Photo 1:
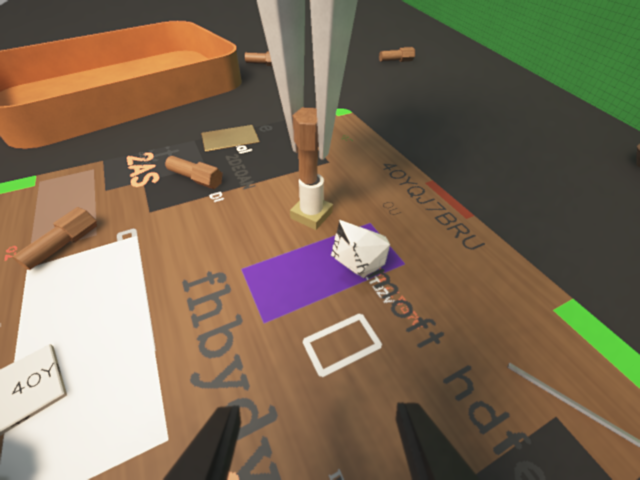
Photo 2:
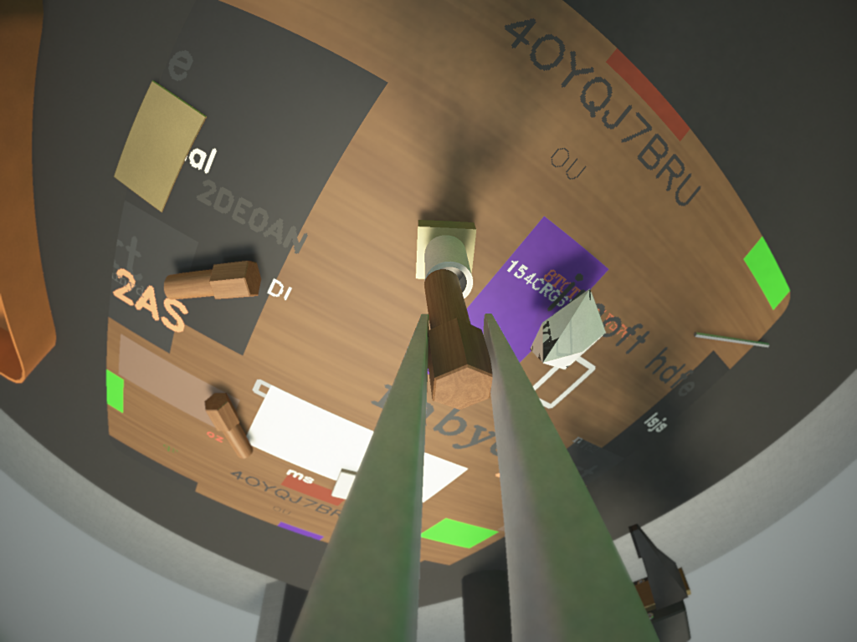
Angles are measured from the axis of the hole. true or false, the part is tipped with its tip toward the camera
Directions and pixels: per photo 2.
true

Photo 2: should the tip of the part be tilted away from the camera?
yes

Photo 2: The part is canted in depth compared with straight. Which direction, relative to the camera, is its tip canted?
Toward the camera

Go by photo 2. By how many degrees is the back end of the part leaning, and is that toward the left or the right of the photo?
4°, toward the right.

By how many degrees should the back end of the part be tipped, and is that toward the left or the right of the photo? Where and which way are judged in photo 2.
4°, toward the left.

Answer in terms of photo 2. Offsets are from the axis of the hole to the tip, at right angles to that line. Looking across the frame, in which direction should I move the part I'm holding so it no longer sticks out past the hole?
To the right.

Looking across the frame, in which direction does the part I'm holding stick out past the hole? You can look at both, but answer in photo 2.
To the left.
